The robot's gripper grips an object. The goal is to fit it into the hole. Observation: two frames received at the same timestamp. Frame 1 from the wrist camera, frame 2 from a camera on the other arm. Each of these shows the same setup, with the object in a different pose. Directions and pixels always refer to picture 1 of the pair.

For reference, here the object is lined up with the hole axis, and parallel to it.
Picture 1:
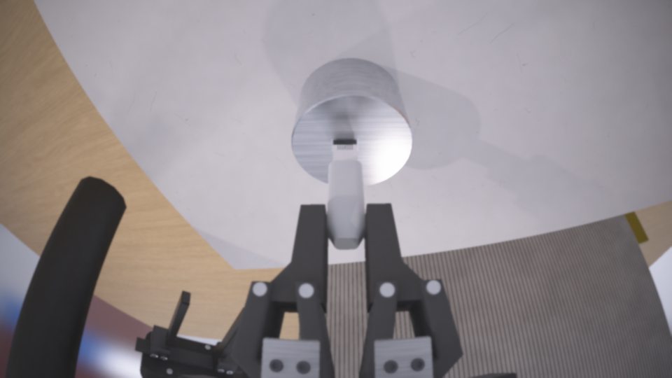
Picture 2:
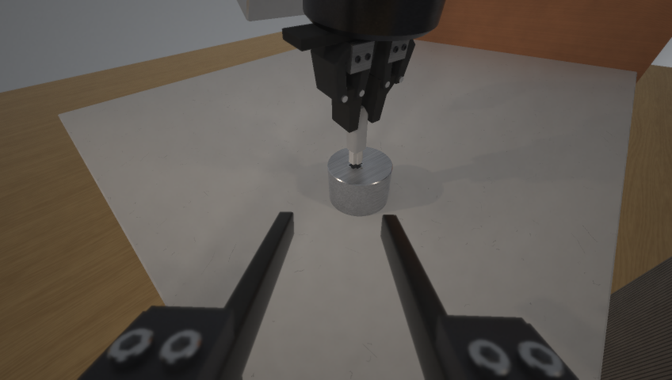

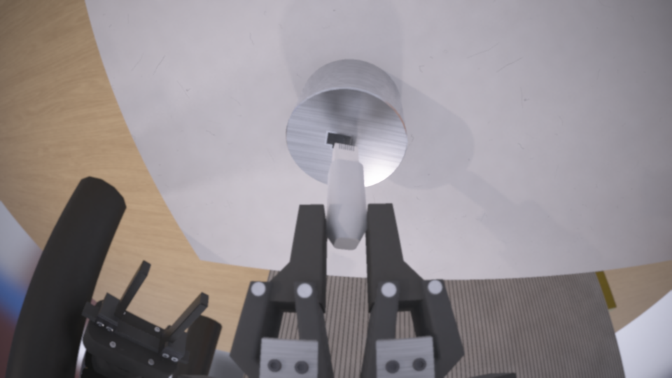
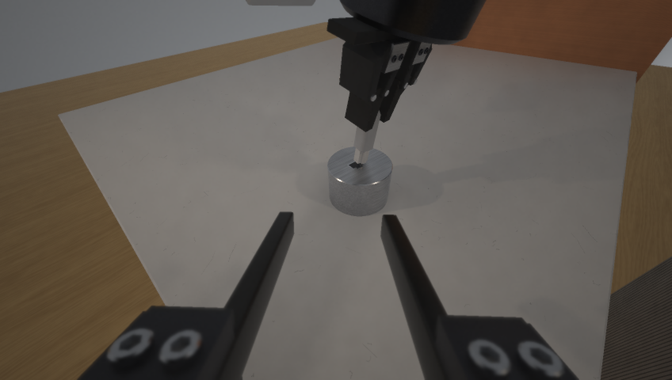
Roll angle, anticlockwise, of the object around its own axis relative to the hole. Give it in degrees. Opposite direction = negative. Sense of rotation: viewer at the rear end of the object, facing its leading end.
-4
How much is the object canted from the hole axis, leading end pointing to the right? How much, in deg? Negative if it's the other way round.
-6
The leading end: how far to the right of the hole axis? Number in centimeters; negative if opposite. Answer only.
0.4
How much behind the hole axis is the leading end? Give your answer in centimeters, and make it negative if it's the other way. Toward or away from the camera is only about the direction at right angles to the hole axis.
0.2
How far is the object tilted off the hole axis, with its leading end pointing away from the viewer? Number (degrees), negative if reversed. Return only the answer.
-5
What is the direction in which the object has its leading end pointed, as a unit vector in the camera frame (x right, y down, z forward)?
[0.01, -0.75, 0.66]

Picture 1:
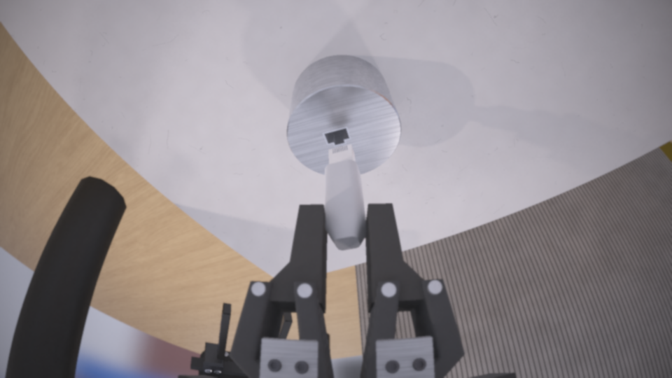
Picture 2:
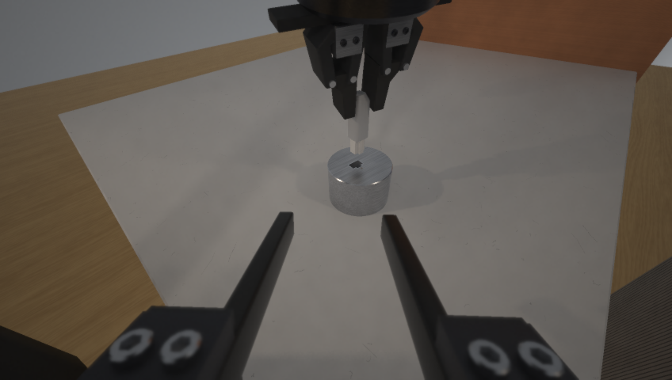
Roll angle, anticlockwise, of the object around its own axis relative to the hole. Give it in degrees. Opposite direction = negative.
0
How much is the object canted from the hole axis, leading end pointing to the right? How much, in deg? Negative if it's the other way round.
1
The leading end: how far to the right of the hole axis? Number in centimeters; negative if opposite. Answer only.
0.2
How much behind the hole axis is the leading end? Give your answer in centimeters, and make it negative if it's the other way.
-0.1
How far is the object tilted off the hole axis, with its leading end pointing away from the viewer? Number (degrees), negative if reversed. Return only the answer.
0
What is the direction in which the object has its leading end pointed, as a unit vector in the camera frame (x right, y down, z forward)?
[-0.03, -0.73, 0.68]

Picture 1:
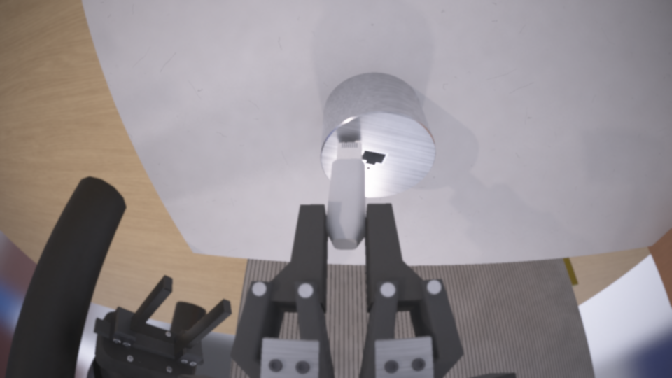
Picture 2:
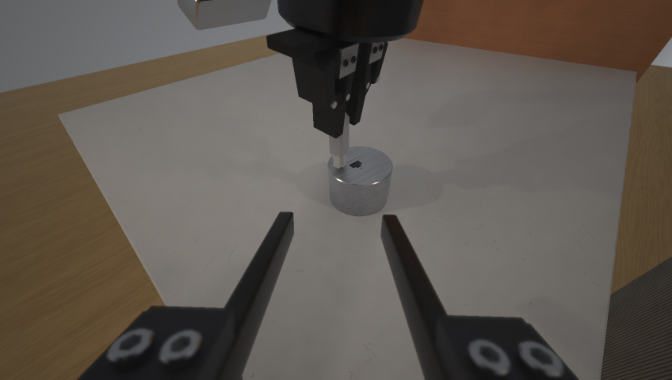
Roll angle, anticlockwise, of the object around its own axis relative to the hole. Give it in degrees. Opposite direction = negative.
20
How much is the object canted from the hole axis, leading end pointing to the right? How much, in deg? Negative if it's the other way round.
3
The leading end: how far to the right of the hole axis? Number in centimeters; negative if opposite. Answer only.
-1.1
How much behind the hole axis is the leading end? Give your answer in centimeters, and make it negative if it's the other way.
-1.1
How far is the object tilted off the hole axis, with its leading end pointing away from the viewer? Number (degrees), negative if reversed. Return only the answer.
-2
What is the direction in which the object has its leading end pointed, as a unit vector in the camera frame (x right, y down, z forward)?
[0.07, -0.78, 0.63]

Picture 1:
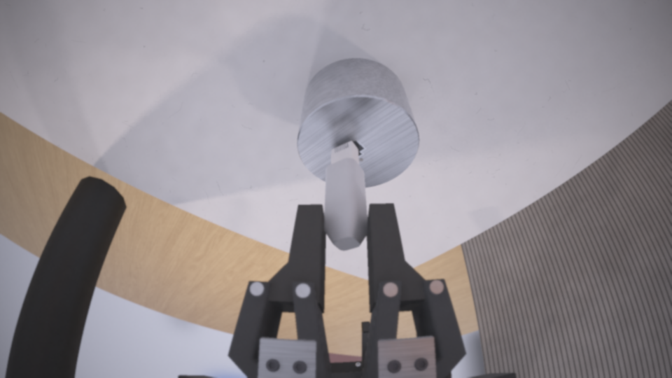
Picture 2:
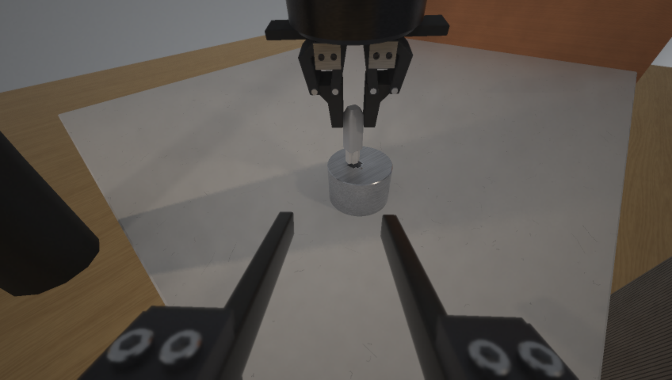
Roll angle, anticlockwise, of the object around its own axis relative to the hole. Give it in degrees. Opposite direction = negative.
-11
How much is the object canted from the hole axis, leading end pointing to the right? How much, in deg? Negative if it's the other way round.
0
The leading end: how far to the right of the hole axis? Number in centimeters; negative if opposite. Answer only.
-0.3
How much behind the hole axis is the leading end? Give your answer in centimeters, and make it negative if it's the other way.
-0.3
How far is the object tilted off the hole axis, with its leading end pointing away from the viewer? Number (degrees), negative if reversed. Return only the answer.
0
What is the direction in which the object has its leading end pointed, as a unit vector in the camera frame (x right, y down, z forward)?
[0.01, -0.76, 0.65]

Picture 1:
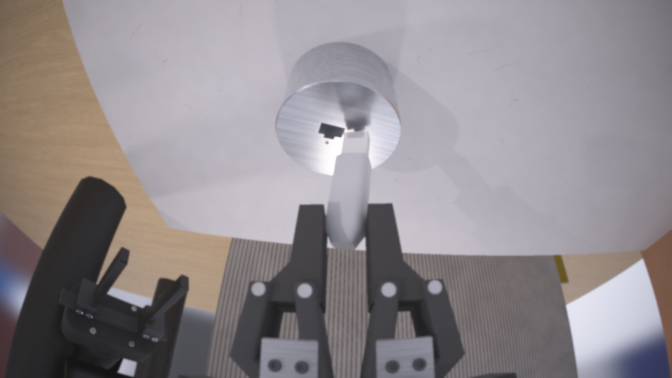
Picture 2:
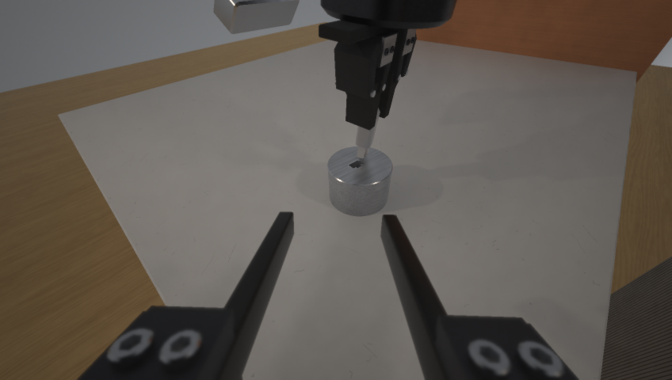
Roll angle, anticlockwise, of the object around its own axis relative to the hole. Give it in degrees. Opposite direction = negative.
29
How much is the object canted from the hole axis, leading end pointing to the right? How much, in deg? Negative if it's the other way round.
5
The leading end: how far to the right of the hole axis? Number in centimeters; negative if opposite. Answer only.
1.2
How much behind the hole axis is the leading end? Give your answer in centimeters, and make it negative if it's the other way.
-0.1
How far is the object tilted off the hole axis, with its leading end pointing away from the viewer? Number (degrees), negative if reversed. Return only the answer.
-10
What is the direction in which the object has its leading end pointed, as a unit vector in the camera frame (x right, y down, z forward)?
[0.14, -0.88, 0.46]
